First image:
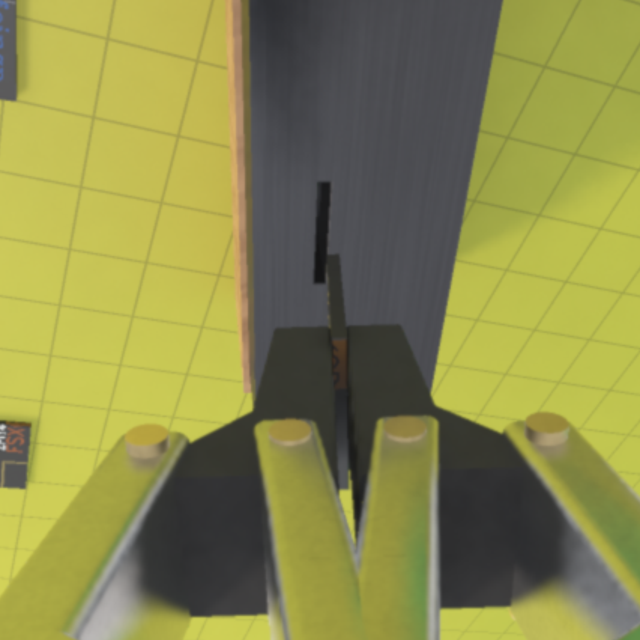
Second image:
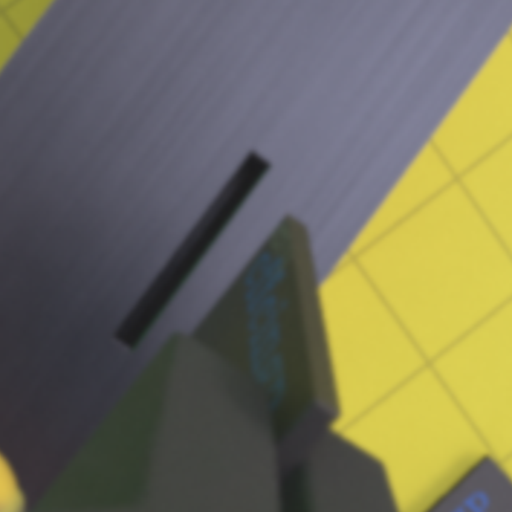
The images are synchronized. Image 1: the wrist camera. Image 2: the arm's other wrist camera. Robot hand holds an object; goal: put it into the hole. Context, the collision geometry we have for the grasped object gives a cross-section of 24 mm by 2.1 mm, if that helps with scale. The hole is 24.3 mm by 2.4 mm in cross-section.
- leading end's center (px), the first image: (334, 321)
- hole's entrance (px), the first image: (322, 235)
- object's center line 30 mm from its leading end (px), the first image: (340, 410)
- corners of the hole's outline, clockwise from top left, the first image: (318, 182), (331, 182), (325, 284), (313, 284)
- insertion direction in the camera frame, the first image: [-0.13, -0.73, 0.68]
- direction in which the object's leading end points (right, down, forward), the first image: [-0.03, -0.47, 0.88]
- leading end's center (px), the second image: (211, 326)
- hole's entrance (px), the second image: (191, 250)
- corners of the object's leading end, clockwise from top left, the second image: (287, 211), (307, 225), (140, 432), (120, 420)
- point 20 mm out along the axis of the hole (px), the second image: (215, 264)
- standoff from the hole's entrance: 29 mm
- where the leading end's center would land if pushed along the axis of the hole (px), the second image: (178, 295)
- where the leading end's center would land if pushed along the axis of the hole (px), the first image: (314, 216)
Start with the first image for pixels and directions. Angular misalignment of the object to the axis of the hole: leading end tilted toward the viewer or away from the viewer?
away
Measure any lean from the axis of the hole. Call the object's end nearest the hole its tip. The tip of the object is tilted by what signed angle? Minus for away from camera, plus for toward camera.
-20°
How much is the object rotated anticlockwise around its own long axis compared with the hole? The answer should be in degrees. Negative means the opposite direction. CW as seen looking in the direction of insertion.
2
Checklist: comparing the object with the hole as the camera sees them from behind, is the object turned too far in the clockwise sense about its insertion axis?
No
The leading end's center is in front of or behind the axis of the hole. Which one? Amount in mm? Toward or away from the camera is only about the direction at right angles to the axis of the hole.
in front, 5 mm
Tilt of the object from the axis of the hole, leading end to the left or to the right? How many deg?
right, 3°
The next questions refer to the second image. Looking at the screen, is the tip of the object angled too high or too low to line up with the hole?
Too high
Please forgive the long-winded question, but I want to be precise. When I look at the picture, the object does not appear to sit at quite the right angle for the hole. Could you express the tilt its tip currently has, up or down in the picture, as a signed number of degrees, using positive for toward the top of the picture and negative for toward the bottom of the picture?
+19°
